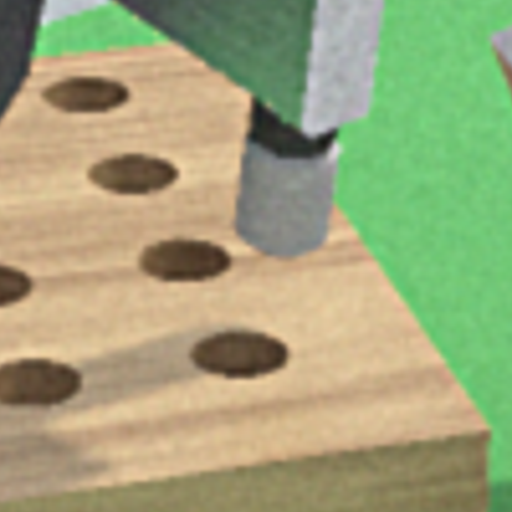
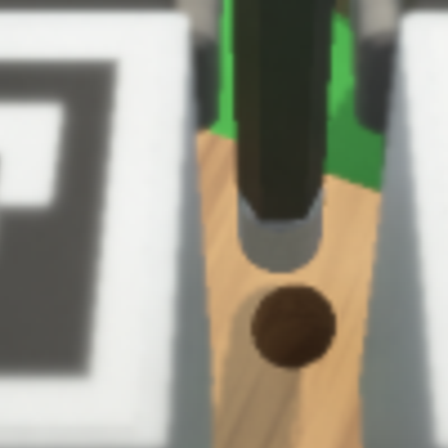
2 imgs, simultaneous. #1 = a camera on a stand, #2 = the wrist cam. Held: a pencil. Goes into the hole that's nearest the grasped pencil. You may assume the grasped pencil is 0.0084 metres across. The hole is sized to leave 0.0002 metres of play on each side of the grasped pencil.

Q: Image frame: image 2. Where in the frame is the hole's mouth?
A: [293, 325]
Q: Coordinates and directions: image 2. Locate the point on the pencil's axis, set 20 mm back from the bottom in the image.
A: [281, 134]
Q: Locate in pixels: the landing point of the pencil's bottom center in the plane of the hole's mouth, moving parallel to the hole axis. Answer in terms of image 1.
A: [279, 337]
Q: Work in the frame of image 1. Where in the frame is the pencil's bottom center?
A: [280, 238]
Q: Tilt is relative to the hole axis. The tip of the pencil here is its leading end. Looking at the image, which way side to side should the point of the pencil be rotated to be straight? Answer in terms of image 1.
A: Right
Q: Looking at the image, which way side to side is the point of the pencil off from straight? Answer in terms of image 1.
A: Left
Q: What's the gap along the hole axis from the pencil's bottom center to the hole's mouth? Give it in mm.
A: 10 mm
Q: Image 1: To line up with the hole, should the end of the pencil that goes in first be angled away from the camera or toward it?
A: toward
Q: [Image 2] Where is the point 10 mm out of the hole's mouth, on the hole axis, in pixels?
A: [280, 282]
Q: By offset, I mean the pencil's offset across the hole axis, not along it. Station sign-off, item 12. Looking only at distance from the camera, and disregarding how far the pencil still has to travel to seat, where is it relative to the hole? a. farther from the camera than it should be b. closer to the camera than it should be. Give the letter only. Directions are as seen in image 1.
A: a
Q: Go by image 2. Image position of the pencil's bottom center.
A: [279, 238]
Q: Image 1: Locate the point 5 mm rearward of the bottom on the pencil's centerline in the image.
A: [285, 190]
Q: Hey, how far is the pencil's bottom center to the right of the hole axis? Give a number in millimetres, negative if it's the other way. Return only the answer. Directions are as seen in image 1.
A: 3
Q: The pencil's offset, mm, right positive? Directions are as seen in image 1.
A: 3 mm
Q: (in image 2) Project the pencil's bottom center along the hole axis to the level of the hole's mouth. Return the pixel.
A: [293, 282]
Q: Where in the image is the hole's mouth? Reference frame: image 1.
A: [240, 354]
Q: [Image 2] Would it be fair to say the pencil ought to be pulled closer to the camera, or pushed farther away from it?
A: pulled
